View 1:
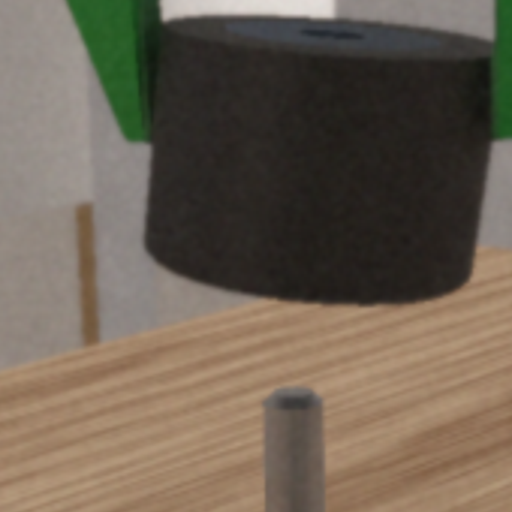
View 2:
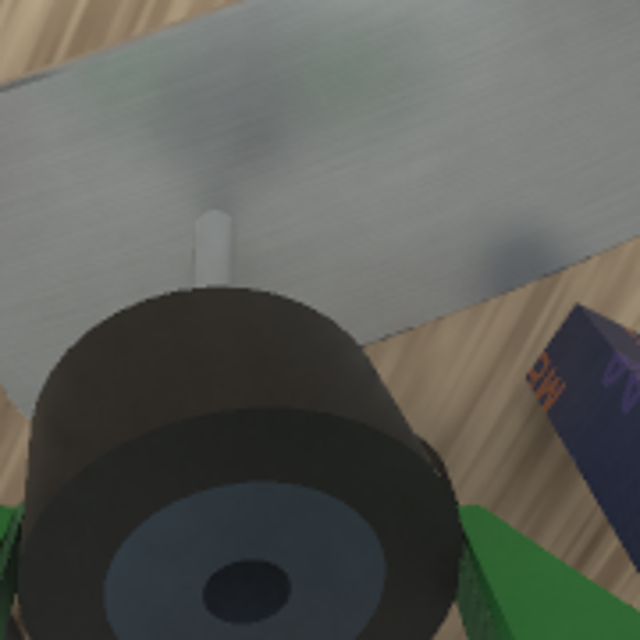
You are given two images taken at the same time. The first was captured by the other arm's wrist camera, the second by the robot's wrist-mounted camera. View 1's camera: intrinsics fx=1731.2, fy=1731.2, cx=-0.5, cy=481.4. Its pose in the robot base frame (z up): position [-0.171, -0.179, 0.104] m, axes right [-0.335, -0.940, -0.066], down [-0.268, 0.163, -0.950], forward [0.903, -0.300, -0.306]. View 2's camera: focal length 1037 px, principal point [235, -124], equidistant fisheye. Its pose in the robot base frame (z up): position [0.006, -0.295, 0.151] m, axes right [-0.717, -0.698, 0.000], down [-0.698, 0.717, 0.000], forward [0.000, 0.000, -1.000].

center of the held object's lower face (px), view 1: [304, 264]
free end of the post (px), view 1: [293, 391]
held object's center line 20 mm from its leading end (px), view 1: [330, 49]
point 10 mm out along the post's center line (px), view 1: [291, 289]
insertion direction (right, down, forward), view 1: [0.07, 0.95, 0.31]
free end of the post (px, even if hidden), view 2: [206, 396]
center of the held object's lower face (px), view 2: [211, 442]
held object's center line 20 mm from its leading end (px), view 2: [244, 581]
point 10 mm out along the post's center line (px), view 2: [203, 447]
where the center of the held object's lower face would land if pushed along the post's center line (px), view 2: [213, 379]
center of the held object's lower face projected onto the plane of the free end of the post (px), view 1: [305, 386]
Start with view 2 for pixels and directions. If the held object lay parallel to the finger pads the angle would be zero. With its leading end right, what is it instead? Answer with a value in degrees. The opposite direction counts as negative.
-8
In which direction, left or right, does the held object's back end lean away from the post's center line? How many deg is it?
right, 8°
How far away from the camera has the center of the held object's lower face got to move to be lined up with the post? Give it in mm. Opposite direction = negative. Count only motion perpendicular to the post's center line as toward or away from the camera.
1.9
